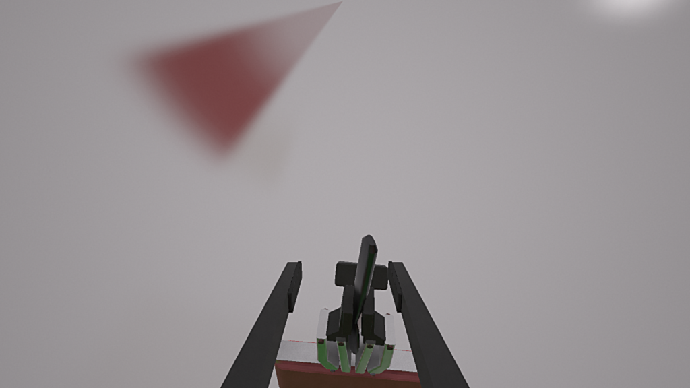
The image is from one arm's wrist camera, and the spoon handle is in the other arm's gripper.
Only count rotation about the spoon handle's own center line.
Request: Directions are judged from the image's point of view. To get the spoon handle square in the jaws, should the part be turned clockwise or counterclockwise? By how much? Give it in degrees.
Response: 23° clockwise
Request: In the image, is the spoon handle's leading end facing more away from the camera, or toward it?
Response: Toward
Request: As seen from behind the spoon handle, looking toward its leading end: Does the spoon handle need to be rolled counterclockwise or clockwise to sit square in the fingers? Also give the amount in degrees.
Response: 23° counterclockwise
